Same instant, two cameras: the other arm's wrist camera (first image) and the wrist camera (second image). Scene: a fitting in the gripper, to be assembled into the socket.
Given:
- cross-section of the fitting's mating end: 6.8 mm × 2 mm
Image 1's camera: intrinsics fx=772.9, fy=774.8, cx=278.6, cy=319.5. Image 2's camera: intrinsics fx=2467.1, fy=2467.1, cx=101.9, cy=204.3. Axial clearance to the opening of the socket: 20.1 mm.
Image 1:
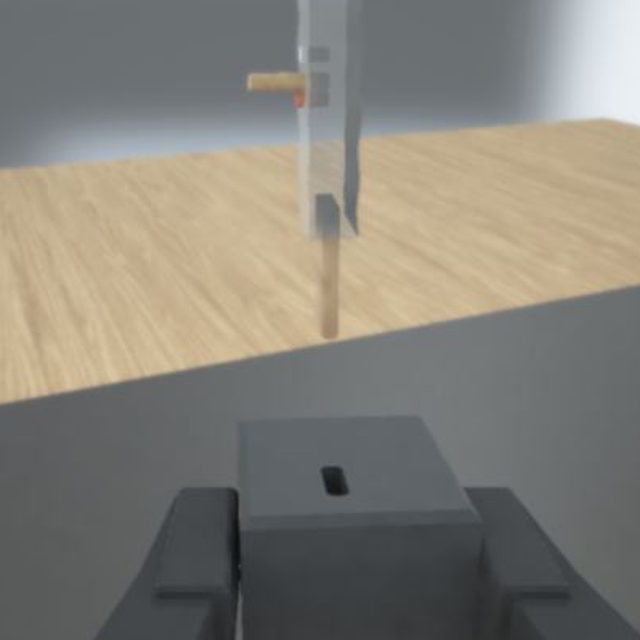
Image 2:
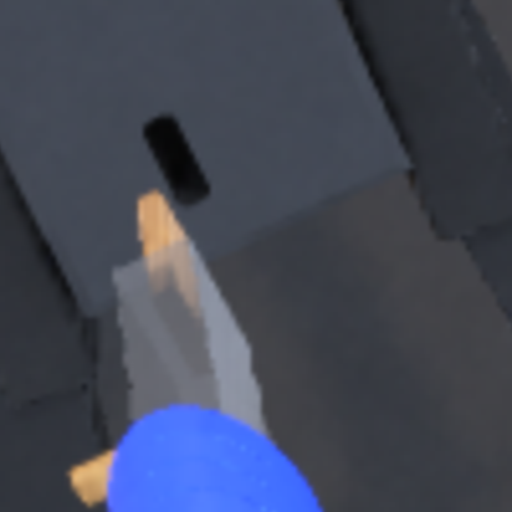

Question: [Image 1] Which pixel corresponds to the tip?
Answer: (326, 327)
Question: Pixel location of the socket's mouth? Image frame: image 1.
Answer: (334, 480)
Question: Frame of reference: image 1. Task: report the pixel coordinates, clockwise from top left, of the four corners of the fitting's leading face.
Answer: (314, 317), (330, 316), (338, 339), (322, 340)
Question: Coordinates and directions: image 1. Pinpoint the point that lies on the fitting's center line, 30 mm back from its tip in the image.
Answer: (328, 69)
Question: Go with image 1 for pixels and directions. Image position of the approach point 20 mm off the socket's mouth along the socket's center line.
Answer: (338, 330)
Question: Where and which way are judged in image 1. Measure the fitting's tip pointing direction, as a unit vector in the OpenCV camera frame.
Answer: [0.02, 0.91, 0.41]
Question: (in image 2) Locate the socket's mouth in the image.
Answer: (176, 160)
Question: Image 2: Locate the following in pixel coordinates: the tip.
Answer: (167, 233)
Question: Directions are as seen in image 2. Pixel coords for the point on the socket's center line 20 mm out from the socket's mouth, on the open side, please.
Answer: (189, 235)
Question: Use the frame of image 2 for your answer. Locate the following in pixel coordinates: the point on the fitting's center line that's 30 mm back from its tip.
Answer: (205, 439)
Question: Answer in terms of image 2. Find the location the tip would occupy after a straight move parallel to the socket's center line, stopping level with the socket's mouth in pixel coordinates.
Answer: (156, 158)
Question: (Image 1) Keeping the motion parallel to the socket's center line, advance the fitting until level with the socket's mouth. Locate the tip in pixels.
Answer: (323, 477)
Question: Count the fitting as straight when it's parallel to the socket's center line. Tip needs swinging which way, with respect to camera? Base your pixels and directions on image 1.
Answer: Toward the camera.
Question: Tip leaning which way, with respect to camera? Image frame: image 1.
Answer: Away from the camera.
